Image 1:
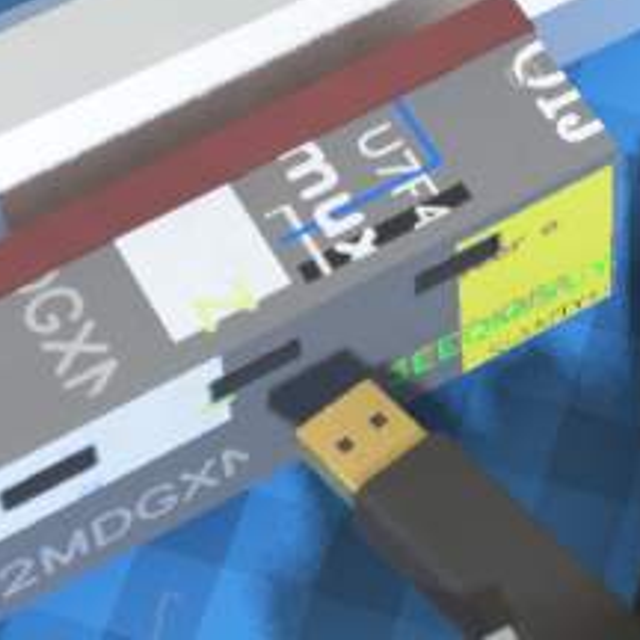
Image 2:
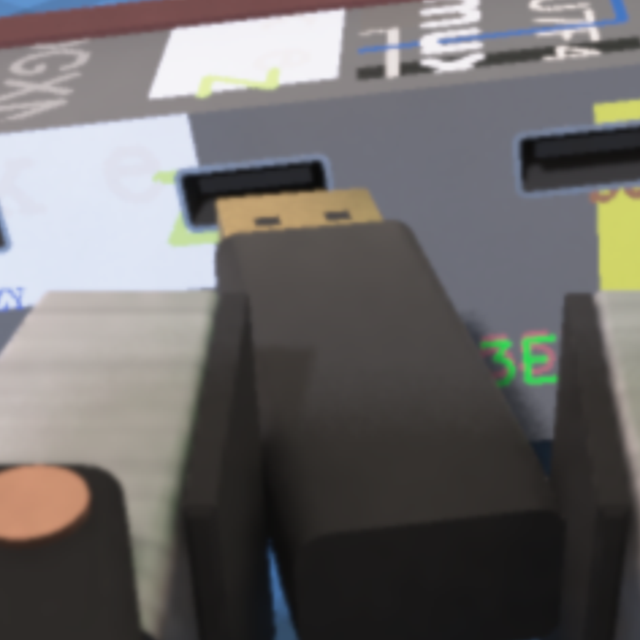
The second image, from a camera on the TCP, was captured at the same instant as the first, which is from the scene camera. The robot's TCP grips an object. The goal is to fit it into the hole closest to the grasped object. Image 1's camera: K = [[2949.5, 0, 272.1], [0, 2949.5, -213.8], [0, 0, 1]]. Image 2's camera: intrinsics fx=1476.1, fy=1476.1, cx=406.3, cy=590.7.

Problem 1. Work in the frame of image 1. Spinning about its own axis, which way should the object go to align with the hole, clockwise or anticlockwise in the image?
It should go anticlockwise.
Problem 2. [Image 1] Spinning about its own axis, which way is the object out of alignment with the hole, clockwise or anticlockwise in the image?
It's out clockwise.
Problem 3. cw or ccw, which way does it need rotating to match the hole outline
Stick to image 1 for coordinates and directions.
ccw
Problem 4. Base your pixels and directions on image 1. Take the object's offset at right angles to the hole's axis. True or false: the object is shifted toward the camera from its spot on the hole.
True
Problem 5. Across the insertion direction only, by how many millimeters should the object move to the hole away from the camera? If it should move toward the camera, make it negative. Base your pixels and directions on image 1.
+2 mm
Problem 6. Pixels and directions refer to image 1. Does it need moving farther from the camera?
Yes.
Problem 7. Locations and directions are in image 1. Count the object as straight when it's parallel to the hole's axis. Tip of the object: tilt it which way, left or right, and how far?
13° to the right
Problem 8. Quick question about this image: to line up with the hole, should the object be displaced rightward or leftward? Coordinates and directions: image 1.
It should be displaced leftward.
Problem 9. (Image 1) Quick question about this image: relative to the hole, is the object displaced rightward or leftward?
It's displaced rightward.
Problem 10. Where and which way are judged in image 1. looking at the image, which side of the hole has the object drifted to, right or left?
right
